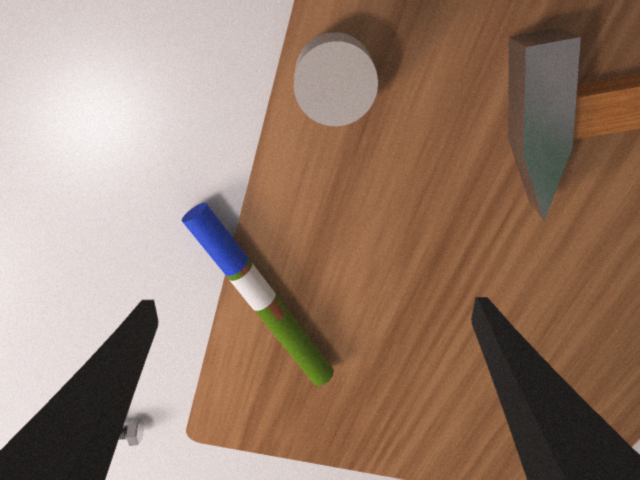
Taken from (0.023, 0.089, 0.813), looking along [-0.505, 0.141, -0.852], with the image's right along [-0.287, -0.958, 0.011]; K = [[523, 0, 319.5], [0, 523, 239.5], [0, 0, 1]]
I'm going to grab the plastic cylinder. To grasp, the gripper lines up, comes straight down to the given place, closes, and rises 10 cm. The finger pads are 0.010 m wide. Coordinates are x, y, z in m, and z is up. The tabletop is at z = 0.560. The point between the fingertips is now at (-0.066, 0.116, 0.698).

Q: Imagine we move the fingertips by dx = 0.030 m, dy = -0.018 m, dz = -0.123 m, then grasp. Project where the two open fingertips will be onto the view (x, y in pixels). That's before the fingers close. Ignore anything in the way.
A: (232, 76) and (431, 75)

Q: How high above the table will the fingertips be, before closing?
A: 0.015 m

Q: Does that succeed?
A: Yes.
